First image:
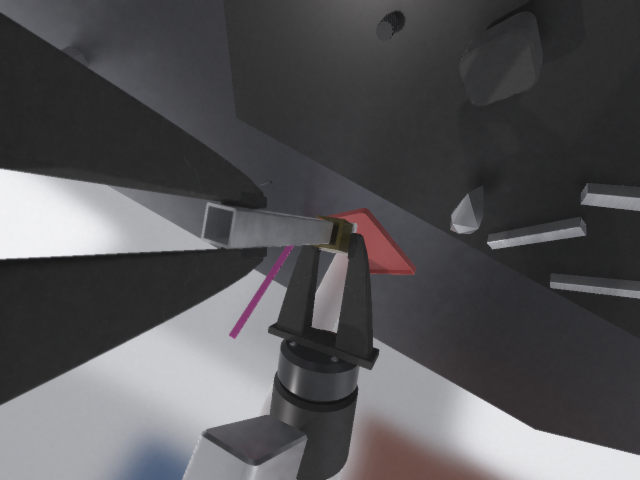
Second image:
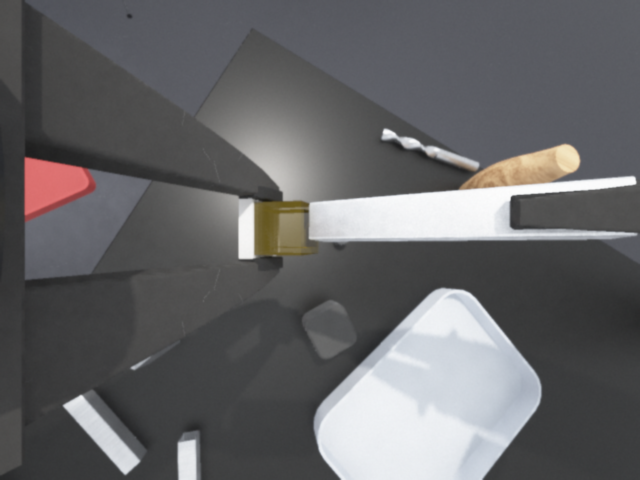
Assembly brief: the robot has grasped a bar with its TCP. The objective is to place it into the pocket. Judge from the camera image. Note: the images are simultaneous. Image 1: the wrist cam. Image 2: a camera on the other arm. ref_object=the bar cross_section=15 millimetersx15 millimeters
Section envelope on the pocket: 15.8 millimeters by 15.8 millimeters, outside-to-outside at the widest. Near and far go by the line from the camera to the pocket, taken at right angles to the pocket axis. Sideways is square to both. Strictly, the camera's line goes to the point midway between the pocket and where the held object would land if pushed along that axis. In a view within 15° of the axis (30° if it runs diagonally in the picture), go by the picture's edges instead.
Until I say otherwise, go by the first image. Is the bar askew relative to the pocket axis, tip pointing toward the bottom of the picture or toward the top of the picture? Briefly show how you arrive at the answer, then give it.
Tip at (321, 230)
50 mm back along its center line: (281, 228)
If it were straight, that would be at (284, 214)
The difference has a component of 14.0 px toward the bottom of the picture
At about 1.95 px/mm, that's 14.0 / 1.95 = 7.2 mm
Its rear end leans asin(7.2 / 50) = 8° that way, so its tip points toward the top of the picture
Answer: Up
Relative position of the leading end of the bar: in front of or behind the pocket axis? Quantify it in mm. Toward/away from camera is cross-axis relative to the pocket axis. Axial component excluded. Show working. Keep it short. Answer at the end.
The first image: tip at (321, 230), pocket at (326, 232)
The second image: tip at (317, 222), pocket at (310, 229)
Let g be the gap along the axis, d the offset away from the first image's camera, and s the offset downward in the first image
s ≈ 0.6 mm
In the first image it looks 3.6 mm out along the axis: 0.4 g + 0.92 d = 3.6
In the second image it looks 3.1 mm out along the axis: 0.94 g + 0.09 d - 0.33 s = 3.1
Solving: g = 3.3 mm, d = 2.5 mm
Answer: 2.5 mm behind
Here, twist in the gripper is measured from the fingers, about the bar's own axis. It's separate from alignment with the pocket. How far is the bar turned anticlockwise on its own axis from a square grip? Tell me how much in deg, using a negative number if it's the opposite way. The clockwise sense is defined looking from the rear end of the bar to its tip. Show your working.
Across its tip, its midline runs from (319, 241) to (323, 220)
Square in the fingers, that would run from (321, 241) to (321, 219)
So it's rolled about 12° clockwise
Answer: -12
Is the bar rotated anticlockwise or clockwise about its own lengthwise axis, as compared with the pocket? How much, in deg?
4° clockwise
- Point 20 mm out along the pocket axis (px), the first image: (315, 226)
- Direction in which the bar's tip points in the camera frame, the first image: [0.42, -0.01, 0.91]
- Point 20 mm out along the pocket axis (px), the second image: (356, 228)
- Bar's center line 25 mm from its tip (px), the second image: (375, 220)
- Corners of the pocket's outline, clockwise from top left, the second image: (303, 208), (316, 212), (316, 247), (303, 247)
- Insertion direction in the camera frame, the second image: [-0.95, 0.00, 0.31]
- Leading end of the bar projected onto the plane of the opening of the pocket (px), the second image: (310, 223)
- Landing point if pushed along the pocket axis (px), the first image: (323, 231)
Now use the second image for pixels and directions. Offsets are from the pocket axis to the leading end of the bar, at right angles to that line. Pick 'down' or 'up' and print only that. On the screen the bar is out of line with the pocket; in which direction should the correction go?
down
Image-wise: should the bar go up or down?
Down
